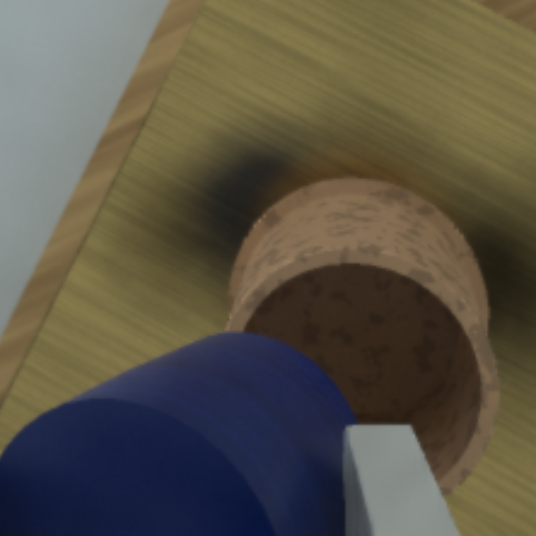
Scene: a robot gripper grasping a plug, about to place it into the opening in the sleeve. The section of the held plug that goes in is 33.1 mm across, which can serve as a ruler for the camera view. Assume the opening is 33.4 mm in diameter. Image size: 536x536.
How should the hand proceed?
Tilt the plug's back end 16° right, pivoting on its leading end. Move the plug 12.4 mm right and 4.6 mm toward the camera. Then guide it straight in.
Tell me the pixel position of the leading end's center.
(250, 452)
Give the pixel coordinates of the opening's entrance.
(355, 384)
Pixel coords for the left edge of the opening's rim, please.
(233, 364)
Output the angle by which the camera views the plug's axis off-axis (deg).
29°
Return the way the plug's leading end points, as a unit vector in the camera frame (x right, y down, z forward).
[0.45, -0.01, 0.89]
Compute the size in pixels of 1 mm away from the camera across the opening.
7.2
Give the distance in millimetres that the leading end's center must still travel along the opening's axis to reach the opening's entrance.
17.7 mm
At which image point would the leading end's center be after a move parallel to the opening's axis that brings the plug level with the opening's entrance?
(261, 402)
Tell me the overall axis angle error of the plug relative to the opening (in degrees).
16°
